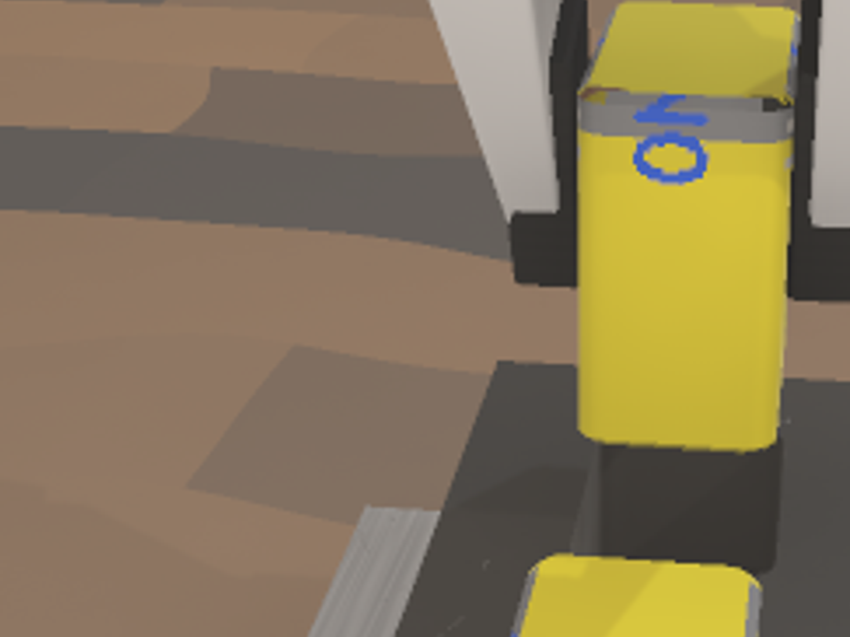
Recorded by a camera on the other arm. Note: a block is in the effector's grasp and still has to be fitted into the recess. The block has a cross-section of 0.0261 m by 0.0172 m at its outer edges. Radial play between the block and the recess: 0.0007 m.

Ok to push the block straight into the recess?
Yes. It's lined up and straight, so push it straight in.
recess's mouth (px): (682, 494)
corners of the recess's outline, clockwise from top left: (602, 419), (786, 431), (774, 580), (565, 565)
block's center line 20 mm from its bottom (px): (692, 178)
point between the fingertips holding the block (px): (690, 250)
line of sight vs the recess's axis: 59 degrees
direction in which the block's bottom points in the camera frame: [-0.01, 0.87, 0.49]
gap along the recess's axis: 11.6 mm
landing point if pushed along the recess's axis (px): (683, 492)
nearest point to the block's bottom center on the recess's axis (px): (685, 385)
